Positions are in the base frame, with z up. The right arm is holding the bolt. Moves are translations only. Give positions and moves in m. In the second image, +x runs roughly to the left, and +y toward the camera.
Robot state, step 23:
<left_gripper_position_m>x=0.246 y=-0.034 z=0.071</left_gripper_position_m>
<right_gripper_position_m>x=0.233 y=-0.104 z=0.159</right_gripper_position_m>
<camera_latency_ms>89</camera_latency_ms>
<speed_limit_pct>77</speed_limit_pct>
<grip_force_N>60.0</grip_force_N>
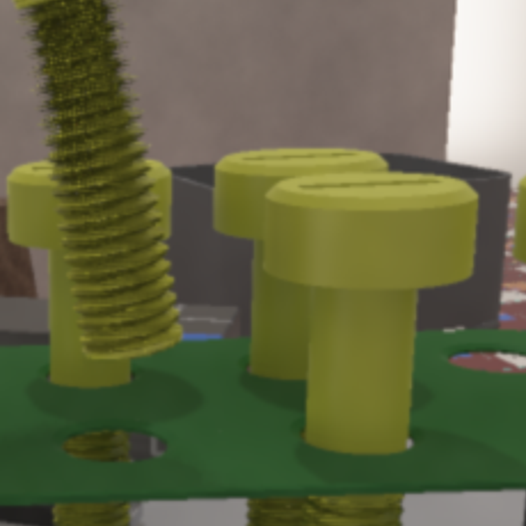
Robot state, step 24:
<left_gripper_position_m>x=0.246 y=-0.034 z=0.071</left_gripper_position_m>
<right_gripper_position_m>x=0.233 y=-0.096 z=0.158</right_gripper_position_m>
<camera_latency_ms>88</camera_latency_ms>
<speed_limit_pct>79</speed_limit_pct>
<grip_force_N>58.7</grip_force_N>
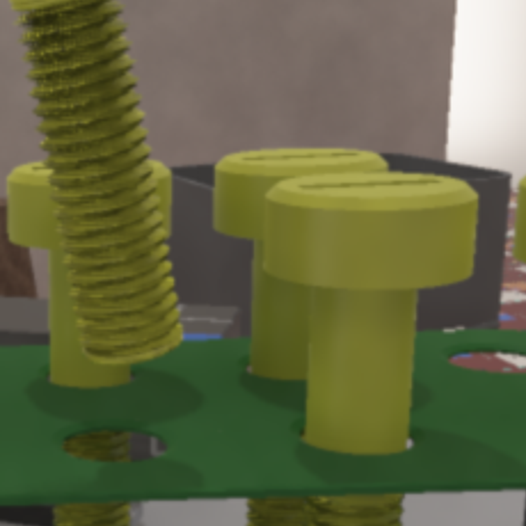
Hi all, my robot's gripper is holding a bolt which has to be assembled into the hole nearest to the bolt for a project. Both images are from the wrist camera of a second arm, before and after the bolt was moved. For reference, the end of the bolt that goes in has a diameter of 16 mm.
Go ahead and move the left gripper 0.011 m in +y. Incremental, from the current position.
x=0.000 y=0.011 z=0.000

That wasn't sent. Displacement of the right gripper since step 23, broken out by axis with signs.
x=0.000 y=0.008 z=-0.001

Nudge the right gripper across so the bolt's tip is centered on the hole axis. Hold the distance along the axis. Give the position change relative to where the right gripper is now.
x=0.002 y=-0.007 z=0.000
